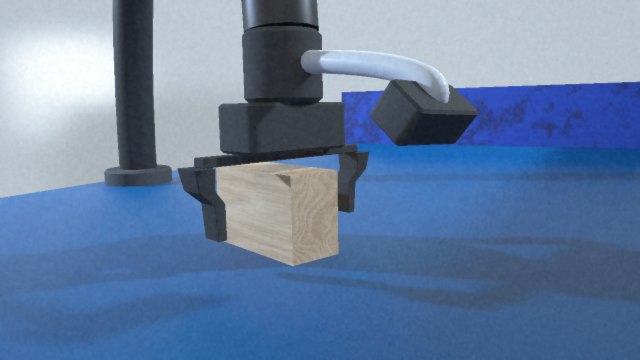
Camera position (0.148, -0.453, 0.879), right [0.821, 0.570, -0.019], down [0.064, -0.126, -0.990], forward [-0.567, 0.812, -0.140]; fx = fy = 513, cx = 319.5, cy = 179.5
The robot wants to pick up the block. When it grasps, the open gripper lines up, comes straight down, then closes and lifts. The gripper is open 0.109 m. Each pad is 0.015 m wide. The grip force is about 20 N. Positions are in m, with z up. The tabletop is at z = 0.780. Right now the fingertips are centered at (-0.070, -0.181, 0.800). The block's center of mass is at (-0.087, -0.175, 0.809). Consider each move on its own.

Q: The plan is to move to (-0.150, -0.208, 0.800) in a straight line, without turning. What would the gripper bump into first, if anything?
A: The block

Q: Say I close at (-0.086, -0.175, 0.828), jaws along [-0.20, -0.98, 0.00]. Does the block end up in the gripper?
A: Yes

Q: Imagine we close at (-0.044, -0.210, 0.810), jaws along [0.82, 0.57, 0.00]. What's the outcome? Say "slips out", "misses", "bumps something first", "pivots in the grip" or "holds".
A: slips out

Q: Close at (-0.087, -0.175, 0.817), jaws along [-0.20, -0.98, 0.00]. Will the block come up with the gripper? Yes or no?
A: Yes

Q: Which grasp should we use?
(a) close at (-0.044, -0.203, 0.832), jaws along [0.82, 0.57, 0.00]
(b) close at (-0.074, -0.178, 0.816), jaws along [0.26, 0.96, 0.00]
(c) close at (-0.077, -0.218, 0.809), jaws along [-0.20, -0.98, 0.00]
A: (b)

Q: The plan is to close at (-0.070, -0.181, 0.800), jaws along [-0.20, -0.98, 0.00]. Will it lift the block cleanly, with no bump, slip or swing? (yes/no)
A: yes

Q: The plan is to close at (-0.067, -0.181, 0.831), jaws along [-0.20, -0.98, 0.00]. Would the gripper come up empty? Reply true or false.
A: false
